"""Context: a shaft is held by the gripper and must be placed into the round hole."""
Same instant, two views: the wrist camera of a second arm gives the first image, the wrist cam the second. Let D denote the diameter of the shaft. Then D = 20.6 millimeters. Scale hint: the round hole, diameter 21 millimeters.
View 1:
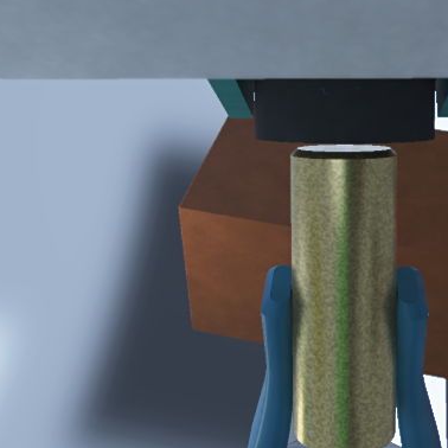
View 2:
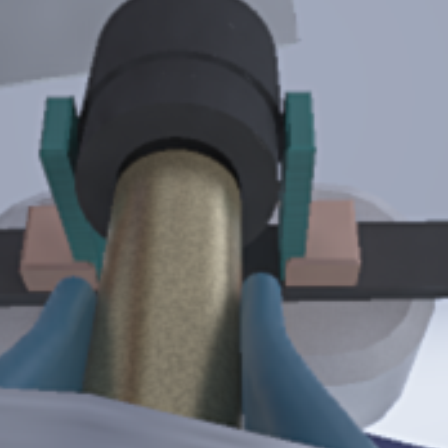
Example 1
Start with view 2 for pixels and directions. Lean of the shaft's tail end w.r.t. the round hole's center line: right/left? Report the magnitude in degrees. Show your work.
Tip at (177, 196)
30 mm back along its center line: (167, 333)
If it were straight, that would be at (168, 333)
The difference has a component of 0.9 px left
At about 7.27 px/mm, that's 0.9 / 7.27 = 0.1 mm
Its tail end leans asin(0.1 / 30) = 0° that way
Answer: 0 deg
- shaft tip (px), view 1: (343, 147)
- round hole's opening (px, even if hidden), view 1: (344, 137)
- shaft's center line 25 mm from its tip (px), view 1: (343, 274)
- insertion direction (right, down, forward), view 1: [0.00, -1.00, -0.07]
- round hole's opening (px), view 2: (177, 188)
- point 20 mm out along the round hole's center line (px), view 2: (171, 271)
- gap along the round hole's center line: 2.0 mm
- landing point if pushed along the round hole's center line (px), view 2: (178, 189)
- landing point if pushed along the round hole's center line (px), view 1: (343, 137)
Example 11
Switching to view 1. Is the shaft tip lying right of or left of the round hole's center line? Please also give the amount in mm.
0.1 mm left
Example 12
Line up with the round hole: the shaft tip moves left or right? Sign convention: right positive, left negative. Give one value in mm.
0.1
